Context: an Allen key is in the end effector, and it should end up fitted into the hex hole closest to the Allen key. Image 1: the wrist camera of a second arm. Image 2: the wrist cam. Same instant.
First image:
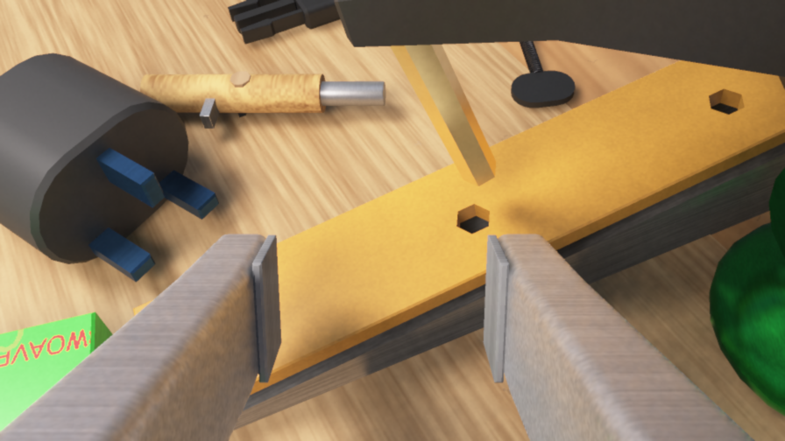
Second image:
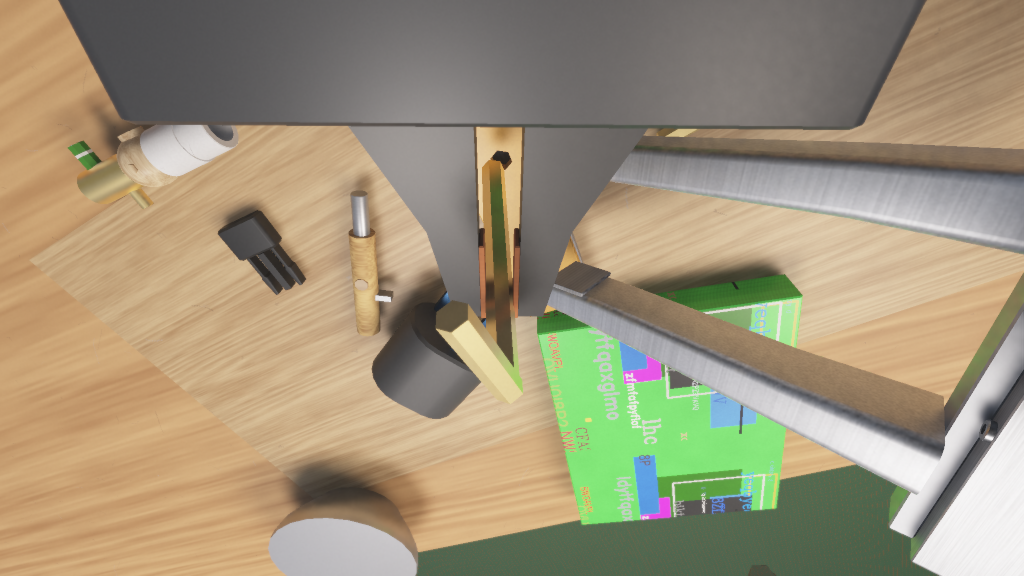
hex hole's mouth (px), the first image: (473, 218)
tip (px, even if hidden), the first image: (480, 172)
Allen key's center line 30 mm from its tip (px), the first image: (430, 72)
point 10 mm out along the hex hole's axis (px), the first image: (468, 189)
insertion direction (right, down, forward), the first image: [0.18, 0.57, 0.80]
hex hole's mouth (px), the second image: (501, 160)
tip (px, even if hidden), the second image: (492, 167)
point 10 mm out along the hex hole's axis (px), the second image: (500, 173)
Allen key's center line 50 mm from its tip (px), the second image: (499, 286)
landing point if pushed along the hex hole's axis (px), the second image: (493, 152)
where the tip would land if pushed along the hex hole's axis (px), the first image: (485, 207)

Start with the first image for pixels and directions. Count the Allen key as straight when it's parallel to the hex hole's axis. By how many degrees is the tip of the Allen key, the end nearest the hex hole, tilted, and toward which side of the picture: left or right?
11° to the right

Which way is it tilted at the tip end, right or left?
right

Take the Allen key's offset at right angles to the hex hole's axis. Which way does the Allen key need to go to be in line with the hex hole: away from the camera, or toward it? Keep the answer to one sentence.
It needs to go toward the camera.

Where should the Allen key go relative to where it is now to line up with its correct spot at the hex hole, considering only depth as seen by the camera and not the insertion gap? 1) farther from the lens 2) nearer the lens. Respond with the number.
2

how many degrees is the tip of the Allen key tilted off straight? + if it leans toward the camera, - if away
-3°

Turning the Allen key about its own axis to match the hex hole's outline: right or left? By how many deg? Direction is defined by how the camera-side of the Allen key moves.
right, 2°

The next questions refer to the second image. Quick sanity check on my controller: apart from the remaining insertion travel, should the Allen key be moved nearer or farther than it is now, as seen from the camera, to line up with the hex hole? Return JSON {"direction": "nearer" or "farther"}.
{"direction": "farther"}
